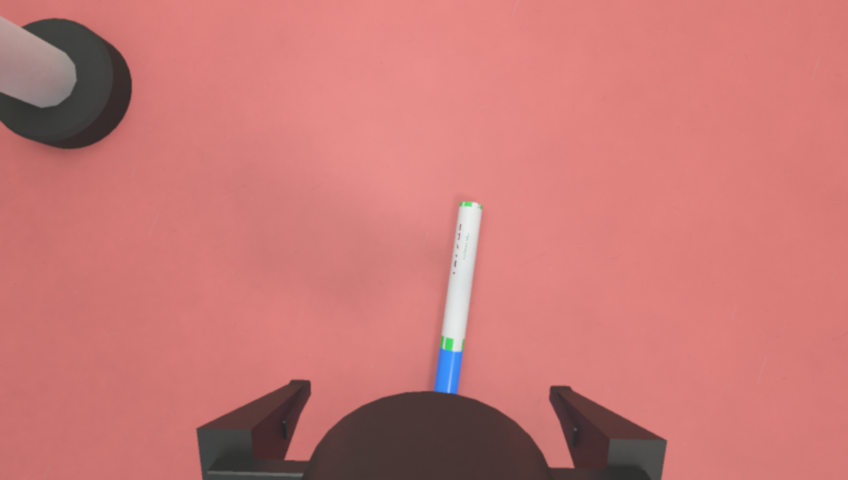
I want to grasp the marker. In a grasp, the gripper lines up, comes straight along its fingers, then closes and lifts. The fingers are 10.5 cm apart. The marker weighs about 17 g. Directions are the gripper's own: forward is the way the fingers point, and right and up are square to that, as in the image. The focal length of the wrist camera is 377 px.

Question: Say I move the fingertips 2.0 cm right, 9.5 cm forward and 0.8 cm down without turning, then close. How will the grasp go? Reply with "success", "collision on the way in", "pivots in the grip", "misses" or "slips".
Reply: success
